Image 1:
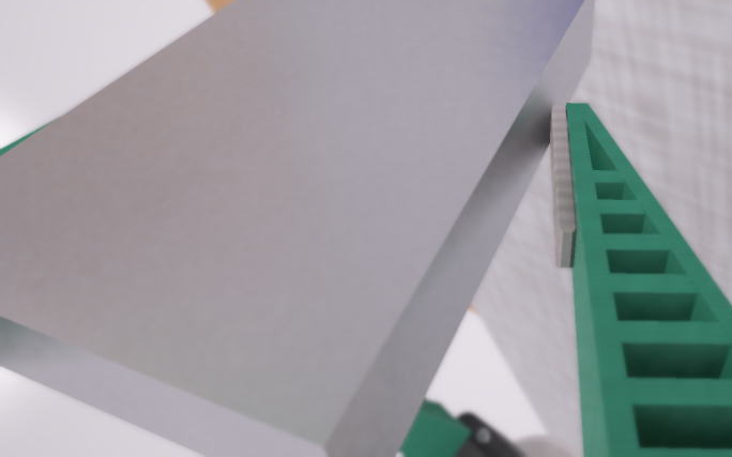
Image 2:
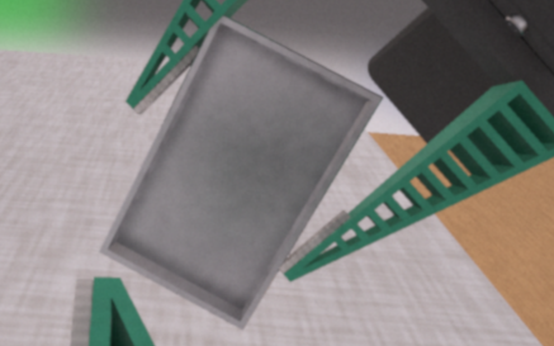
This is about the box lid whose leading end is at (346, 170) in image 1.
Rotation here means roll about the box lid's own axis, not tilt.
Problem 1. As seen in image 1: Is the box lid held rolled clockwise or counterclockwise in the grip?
Clockwise
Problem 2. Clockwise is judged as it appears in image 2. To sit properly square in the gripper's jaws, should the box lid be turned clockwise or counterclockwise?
Clockwise
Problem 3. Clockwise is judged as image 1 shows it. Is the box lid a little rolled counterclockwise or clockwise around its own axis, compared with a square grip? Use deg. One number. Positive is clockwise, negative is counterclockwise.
19
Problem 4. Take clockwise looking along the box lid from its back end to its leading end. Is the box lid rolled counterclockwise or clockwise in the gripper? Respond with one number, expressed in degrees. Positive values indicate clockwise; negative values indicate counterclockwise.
19
